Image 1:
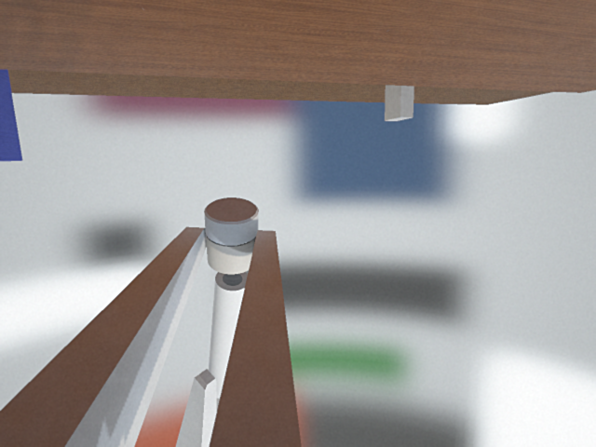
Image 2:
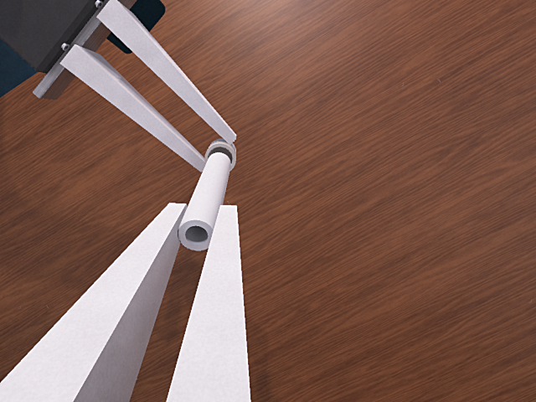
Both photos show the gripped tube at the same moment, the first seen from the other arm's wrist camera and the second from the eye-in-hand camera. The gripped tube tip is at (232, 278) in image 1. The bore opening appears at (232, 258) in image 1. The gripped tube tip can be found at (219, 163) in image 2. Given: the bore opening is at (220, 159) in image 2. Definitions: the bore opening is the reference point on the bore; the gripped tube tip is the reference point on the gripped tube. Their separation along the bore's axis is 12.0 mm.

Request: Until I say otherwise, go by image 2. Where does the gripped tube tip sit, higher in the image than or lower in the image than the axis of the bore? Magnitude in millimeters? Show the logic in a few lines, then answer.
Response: Leading end at (219, 163), bore at (220, 159)
Gap along the axis ≈ 12.0 mm
Pushed straight in, it lands at (220, 160)
Its miss has a component of 0.8 px toward the bottom of the picture
Scale that way ≈ 1.42 px/mm
Offset = 0.8 / 1.42 = 0.6 mm
Answer: 0.6 mm lower
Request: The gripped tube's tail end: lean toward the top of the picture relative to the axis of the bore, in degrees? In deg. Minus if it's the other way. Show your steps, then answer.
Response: Leading end at (219, 163)
50 mm back along its center line: (209, 195)
If it were straight, that would be at (212, 185)
The difference has a component of 10.1 px toward the bottom of the picture
At about 1.86 px/mm, that's 10.1 / 1.86 = 5.4 mm
Its tail end leans asin(5.4 / 50) = 6° that way, so its leading end points toward the top of the picture
Answer: -6
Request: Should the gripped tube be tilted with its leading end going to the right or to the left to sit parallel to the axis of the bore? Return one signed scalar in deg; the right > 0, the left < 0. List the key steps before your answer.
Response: Leading end at (219, 163)
50 mm back along its center line: (209, 195)
If it were straight, that would be at (212, 185)
The difference has a component of 4.0 px to the left
At about 1.97 px/mm, that's 4.0 / 1.97 = 2.0 mm
Its tail end leans asin(2.0 / 50) = 2° that way, so its leading end points to the right
Answer: -2
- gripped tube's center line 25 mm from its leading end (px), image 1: (228, 315)
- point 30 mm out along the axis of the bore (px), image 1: (233, 307)
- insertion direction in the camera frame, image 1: [0.08, -0.85, -0.52]
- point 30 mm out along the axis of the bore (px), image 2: (217, 169)
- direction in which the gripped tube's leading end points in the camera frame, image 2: [-0.04, -0.44, 0.90]
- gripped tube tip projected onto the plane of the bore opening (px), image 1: (232, 257)
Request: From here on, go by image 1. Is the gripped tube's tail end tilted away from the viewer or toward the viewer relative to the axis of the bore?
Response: away
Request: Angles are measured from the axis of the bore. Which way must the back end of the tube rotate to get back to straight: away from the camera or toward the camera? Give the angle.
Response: Toward the camera, 4°
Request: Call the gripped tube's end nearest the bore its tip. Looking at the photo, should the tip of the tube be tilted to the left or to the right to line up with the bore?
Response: To the left.
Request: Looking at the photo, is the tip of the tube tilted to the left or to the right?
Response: To the right.
